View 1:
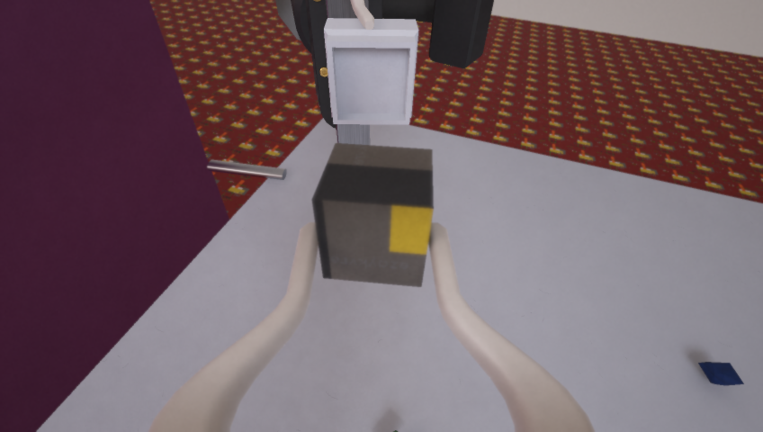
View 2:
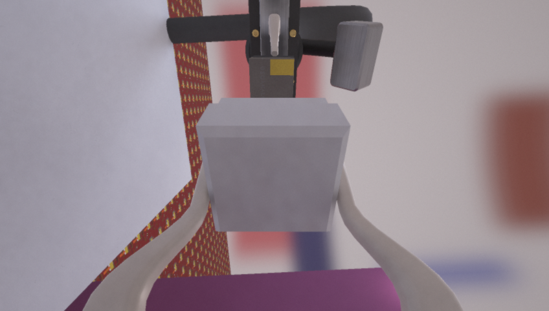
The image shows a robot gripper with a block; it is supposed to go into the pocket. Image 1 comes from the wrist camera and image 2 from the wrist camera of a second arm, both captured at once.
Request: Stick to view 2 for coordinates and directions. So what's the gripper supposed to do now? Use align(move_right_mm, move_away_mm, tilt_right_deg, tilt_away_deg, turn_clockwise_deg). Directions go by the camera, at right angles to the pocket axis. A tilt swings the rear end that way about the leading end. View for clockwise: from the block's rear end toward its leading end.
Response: align(0.9, 3.2, -3, -6, 0)
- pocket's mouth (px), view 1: [371, 86]
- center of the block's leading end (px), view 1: [382, 185]
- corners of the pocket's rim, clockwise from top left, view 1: [331, 47], [410, 48], [405, 120], [337, 119]
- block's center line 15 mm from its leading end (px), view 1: [375, 224]
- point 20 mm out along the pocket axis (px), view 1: [370, 112]
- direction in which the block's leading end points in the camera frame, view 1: [0.10, -0.66, 0.75]
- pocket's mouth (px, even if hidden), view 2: [273, 143]
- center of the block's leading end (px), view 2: [271, 82]
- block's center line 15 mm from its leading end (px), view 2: [273, 78]
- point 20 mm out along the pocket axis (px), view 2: [273, 118]
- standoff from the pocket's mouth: 57.8 mm
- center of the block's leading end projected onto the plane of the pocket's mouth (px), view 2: [270, 134]
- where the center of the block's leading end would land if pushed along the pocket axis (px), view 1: [379, 89]
